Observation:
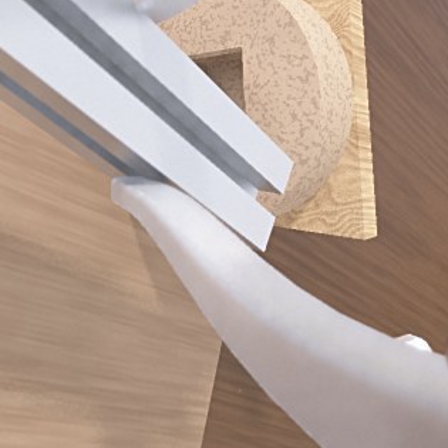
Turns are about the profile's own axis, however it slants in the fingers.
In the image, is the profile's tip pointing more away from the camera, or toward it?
Away
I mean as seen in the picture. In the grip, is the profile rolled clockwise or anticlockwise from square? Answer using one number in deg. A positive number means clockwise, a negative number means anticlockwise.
0
